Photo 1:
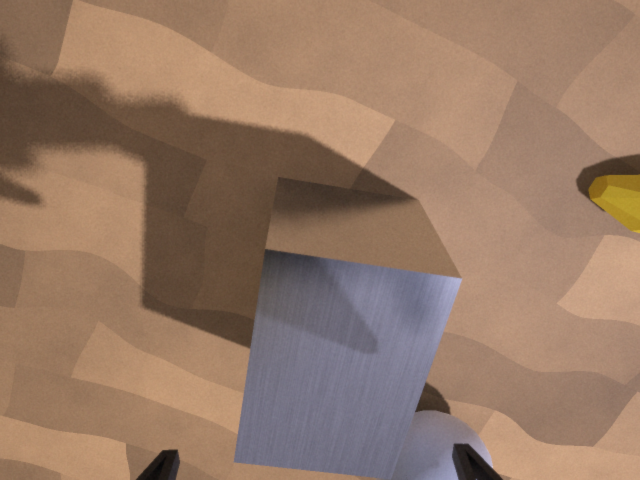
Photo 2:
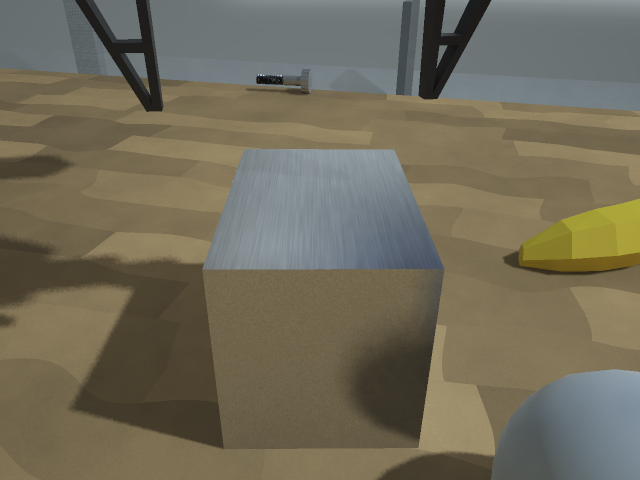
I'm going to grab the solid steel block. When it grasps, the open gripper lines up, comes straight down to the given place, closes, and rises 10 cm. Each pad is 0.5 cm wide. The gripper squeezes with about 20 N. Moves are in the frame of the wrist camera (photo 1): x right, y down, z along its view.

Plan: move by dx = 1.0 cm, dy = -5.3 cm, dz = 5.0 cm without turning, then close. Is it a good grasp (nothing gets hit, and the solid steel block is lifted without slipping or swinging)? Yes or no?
No

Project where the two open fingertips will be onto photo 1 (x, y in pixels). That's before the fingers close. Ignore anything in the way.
[246, 250] and [442, 247]

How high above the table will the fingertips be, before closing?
2.1 cm
